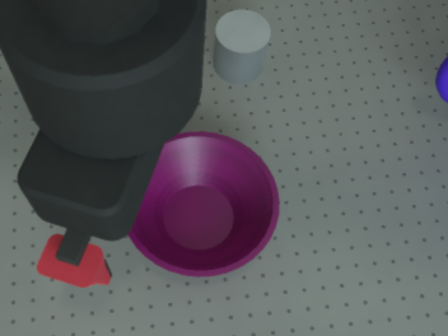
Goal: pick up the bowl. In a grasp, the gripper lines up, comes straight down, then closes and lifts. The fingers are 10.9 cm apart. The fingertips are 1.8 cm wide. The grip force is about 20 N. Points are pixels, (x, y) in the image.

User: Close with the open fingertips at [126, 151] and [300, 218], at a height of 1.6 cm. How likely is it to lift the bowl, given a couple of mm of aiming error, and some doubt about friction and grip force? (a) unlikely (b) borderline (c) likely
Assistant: c
